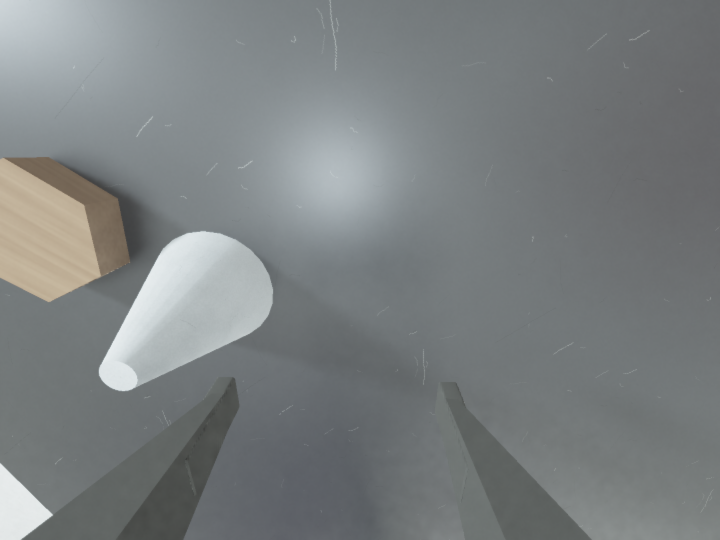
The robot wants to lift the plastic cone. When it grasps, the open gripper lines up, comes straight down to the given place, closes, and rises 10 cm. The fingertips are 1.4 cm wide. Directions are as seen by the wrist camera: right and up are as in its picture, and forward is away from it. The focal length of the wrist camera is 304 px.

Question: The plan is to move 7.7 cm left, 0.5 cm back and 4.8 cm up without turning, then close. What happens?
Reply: The fingers miss it, and close on air.

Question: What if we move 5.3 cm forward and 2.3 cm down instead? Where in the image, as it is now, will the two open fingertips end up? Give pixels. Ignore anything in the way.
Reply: (272, 395) and (414, 398)
